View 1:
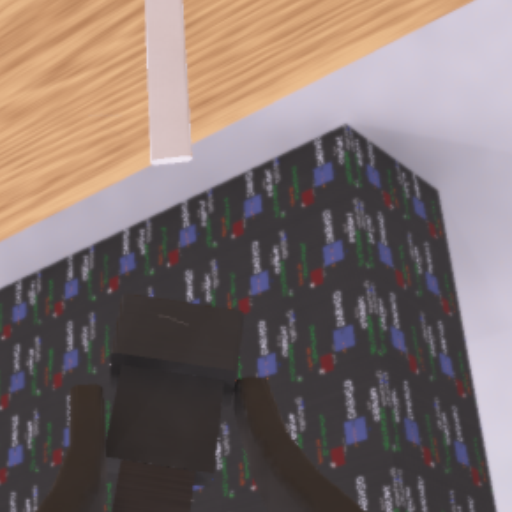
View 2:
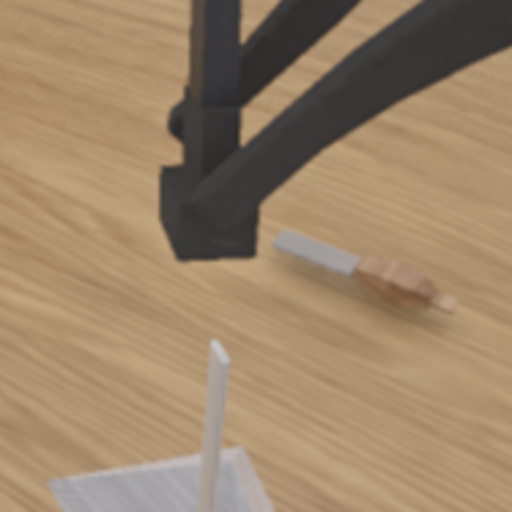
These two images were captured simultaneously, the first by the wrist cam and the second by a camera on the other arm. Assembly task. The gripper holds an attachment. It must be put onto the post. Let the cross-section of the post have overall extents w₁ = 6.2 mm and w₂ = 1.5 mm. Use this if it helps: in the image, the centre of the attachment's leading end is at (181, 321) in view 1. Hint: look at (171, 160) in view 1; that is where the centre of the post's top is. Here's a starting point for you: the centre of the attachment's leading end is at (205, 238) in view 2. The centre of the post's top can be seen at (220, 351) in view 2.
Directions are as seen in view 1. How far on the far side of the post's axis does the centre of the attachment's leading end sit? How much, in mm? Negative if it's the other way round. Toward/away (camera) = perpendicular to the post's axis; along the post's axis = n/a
4.0
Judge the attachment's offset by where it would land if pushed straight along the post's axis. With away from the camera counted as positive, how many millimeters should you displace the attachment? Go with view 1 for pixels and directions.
-4.0 mm
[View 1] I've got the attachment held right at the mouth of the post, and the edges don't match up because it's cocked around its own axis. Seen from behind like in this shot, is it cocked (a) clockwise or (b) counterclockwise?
a
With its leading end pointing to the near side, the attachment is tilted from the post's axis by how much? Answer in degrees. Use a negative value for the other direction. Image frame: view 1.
-3
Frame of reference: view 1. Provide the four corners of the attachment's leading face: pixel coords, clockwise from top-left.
(122, 291), (245, 310), (237, 349), (121, 331)
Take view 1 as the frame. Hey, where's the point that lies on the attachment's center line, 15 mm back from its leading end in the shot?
(165, 421)
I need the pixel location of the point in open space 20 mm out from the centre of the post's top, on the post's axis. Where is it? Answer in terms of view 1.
(177, 282)
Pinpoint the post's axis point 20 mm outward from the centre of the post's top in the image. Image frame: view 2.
(228, 255)
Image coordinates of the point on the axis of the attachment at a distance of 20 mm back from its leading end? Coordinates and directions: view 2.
(211, 111)
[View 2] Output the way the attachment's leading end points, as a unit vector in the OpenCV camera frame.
[-0.01, 0.84, 0.54]
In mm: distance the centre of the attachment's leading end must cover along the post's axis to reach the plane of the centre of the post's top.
24.0 mm
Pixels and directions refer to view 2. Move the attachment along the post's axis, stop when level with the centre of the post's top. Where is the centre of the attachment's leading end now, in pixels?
(198, 356)
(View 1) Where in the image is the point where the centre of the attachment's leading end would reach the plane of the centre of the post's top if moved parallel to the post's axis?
(174, 174)
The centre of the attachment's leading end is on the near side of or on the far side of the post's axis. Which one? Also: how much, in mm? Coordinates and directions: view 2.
1.5 mm to the near side
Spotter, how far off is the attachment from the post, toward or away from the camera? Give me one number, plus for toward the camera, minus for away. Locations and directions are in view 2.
+1.5 mm
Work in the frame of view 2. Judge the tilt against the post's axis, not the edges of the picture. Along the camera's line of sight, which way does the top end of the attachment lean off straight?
Away from the camera
